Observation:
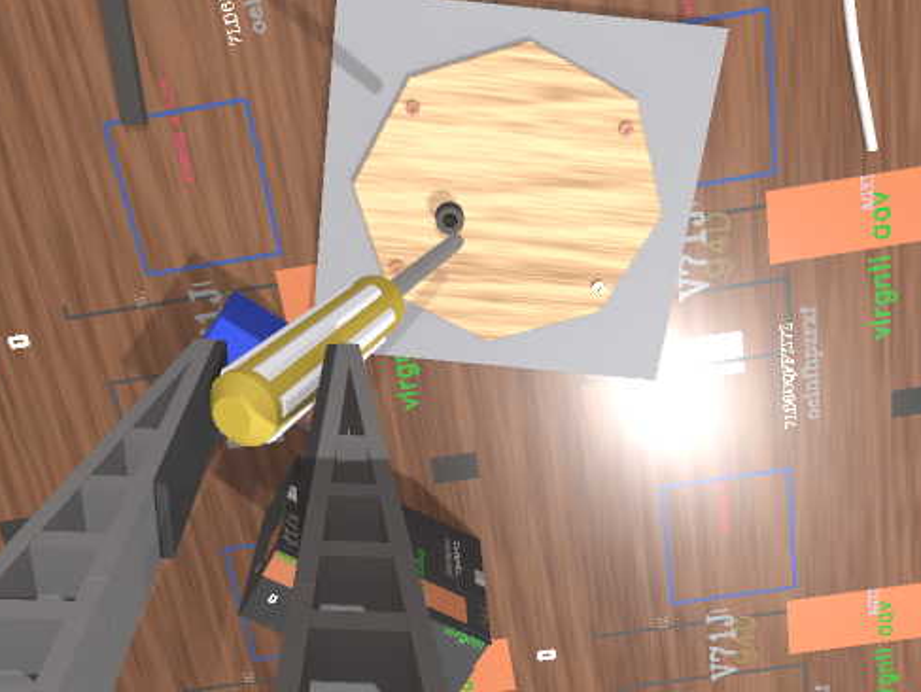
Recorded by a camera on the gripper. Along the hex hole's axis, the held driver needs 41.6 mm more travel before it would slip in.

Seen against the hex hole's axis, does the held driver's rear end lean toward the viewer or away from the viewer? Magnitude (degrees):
toward, 5°

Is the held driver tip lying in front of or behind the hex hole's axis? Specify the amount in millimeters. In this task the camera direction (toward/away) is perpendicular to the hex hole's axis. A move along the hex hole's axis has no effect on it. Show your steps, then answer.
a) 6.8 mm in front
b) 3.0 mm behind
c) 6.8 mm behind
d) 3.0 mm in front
Tip at (456, 240), hex hole at (450, 221)
Gap along the axis ≈ 41.6 mm
Pushed straight in, it lands at (451, 200)
Its miss has a component of 20.5 px toward the viewer
Scale that way ≈ 3.01 px/mm
Offset = 20.5 / 3.01 = 6.8 mm
So: a

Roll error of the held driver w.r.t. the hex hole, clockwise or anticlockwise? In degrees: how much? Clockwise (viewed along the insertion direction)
Unclear from this view: somewhere between 18° clockwise and 14° anticlockwise. I'd look again from closer, or from another side.

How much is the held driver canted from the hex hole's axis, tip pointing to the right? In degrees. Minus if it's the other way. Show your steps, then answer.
Tip at (456, 240)
50 mm back along its center line: (383, 298)
If it were straight, that would be at (467, 311)
The difference has a component of 81.7 px to the left
At about 4.52 px/mm, that's 81.7 / 4.52 = 18.1 mm
Its rear end leans asin(18.1 / 50) = 21° that way, so its tip points to the right
So: 21
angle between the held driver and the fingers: 22°
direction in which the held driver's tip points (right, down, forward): [0.38, -0.26, 0.89]
